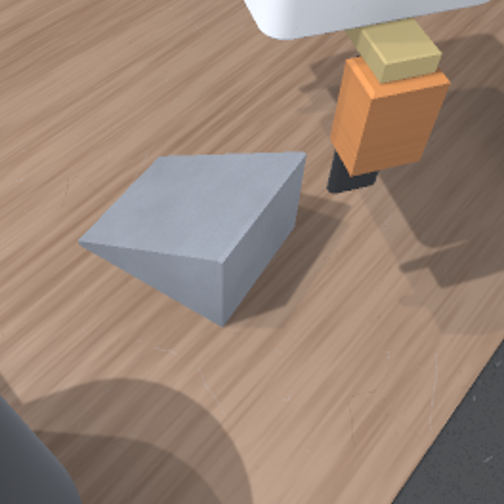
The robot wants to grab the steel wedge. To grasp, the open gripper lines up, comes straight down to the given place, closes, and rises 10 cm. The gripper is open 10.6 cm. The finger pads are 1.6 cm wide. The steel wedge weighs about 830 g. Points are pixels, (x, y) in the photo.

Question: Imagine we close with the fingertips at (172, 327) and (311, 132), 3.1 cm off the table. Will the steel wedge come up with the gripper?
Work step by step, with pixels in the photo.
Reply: Way in: clear.
The fingers overlap it by 1.4 cm from their tips.
Width at the pads: 5.8 cm
Once gripped, the pads press on it head-on.
Weight: about 830 g
Center of mass: (207, 224), 2.1 cm horizontally from the middle of where it's gripped
The pads can hold that.
Answer: Yes
